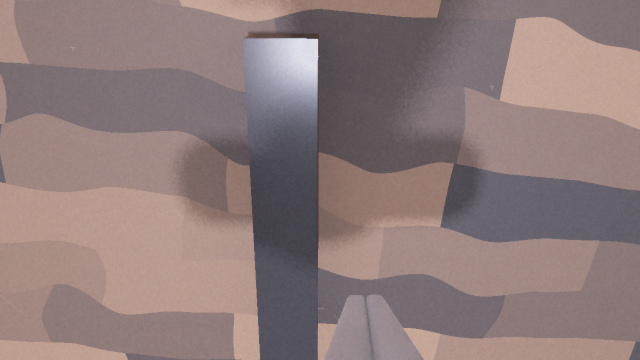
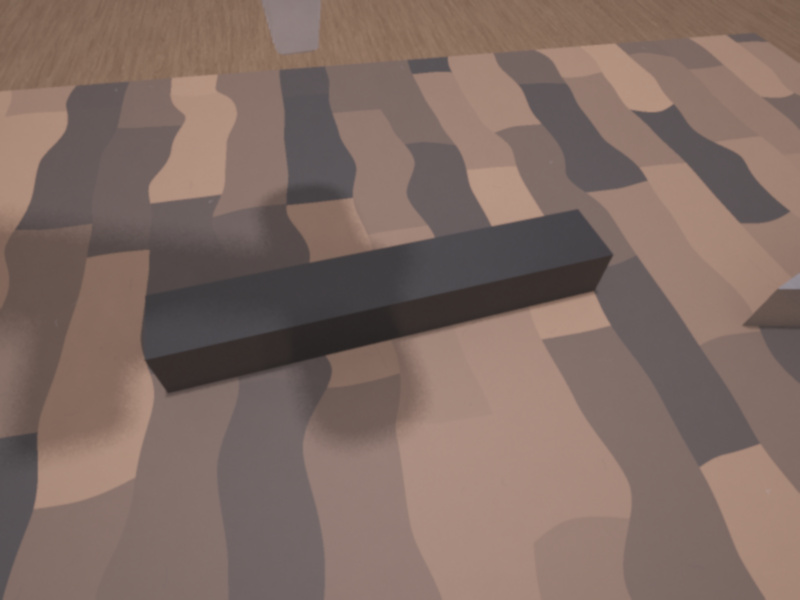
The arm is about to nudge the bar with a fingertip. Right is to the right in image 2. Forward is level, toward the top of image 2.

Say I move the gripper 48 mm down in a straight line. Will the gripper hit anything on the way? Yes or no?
No
